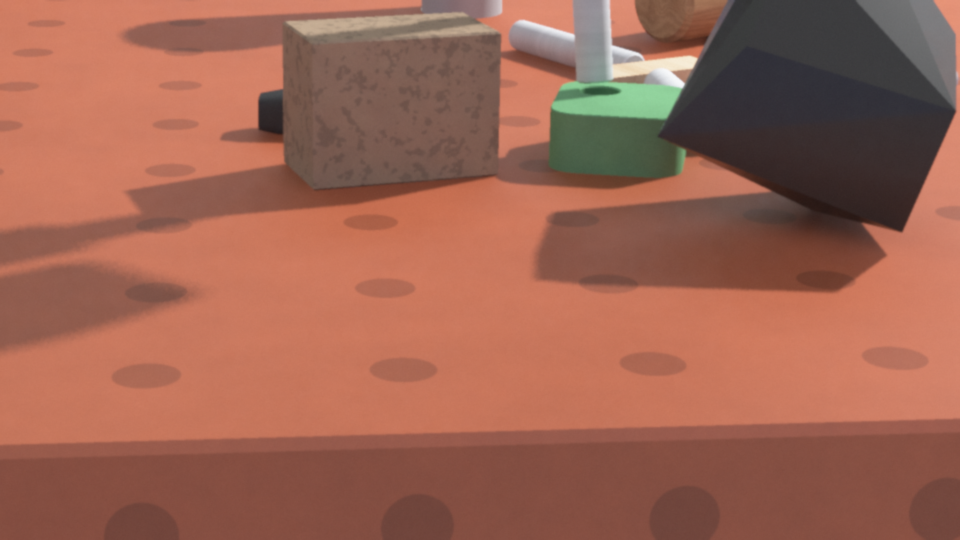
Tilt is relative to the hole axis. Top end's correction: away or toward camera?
toward
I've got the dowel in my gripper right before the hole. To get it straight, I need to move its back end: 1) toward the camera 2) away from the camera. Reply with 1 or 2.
1
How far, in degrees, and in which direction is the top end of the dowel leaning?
5° to the left
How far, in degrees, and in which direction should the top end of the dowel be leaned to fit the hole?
5° to the right
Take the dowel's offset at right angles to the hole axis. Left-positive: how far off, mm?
1.4 mm
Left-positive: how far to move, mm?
-1.4 mm
